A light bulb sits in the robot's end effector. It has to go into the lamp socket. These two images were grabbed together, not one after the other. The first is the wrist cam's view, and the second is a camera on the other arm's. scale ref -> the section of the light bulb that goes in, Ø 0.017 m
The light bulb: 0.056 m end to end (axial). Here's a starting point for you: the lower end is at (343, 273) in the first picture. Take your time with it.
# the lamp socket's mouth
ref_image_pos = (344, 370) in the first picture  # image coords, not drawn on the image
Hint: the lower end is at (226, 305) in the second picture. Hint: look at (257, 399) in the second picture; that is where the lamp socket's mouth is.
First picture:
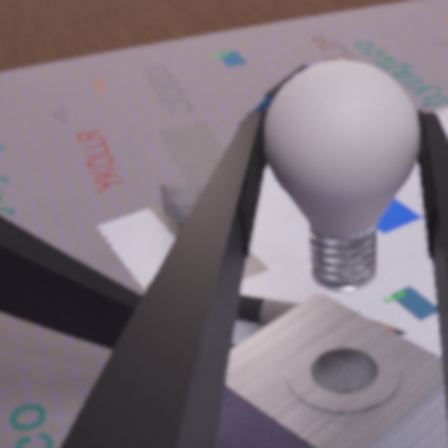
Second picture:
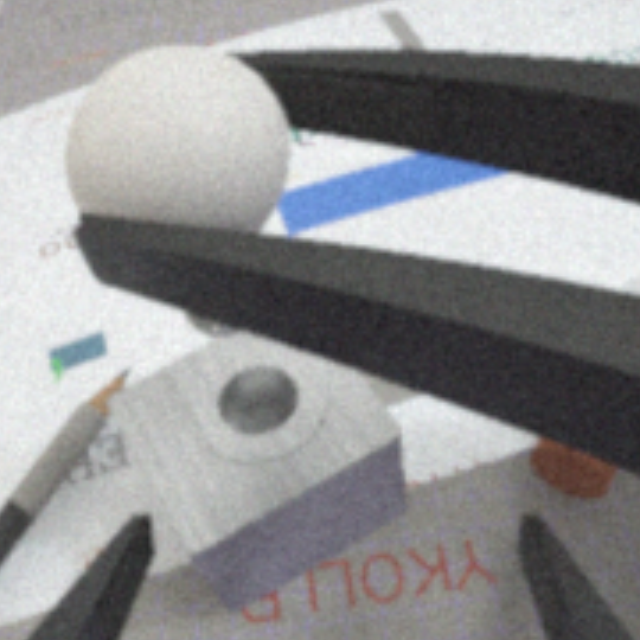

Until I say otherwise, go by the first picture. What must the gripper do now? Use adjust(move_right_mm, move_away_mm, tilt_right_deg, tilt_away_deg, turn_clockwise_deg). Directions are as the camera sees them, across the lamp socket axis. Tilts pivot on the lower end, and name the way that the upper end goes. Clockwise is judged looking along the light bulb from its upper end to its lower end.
adjust(-0.3, -0.1, 0, 0, 0)
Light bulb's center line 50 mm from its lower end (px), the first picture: (341, 90)
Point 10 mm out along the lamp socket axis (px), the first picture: (343, 343)
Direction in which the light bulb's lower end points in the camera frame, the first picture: [0.00, 0.90, 0.43]
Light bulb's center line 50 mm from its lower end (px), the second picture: (158, 97)
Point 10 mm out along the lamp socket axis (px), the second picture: (249, 374)
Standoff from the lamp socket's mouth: 33 mm
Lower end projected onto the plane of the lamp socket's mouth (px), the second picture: (257, 398)
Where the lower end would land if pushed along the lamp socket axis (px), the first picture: (345, 369)
